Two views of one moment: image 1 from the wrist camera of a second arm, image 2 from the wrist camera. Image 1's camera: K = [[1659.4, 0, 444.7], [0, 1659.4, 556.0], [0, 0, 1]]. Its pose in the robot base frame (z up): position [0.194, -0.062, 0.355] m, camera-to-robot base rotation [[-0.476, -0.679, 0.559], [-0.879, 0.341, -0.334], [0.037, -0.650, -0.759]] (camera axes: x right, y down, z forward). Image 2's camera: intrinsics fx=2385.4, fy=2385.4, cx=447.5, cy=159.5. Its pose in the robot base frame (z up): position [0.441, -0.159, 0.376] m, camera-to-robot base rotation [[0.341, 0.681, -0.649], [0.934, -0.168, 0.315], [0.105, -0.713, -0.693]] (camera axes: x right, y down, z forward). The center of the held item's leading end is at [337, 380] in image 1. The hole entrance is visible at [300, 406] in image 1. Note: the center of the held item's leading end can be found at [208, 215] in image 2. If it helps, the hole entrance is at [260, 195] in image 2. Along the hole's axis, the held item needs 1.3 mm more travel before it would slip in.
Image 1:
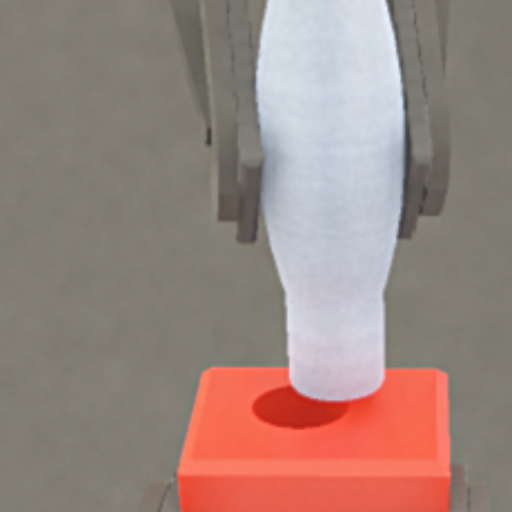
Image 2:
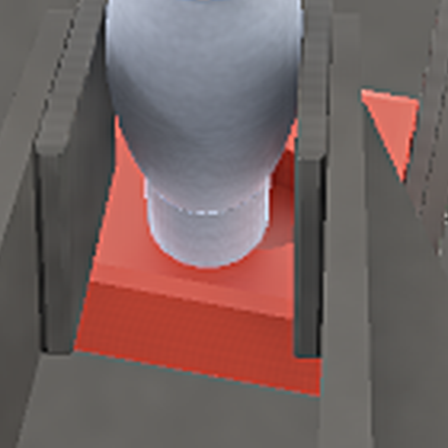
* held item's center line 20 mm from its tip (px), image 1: [332, 198]
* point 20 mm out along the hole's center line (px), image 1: [293, 223]
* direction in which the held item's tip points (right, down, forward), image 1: [-0.01, 0.85, 0.53]
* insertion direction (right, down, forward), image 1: [-0.01, 0.84, 0.54]
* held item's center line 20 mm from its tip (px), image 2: [206, 96]
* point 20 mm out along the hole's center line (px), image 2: [263, 73]
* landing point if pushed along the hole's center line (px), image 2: [208, 222]
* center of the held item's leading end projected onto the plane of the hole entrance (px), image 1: [337, 391]
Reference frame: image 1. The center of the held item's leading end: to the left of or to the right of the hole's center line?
right
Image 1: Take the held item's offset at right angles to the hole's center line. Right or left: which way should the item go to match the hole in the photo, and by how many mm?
Left, 3.9 mm
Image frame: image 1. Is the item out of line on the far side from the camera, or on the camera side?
On the far side from the camera, 3.1 mm.
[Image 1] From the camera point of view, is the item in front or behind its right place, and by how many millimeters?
Behind, 3.1 mm
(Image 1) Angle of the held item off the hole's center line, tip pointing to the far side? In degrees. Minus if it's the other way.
-1
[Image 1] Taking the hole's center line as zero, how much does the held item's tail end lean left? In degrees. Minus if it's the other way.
0
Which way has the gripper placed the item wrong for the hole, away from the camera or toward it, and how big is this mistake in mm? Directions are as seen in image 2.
Toward the camera, 2.5 mm.
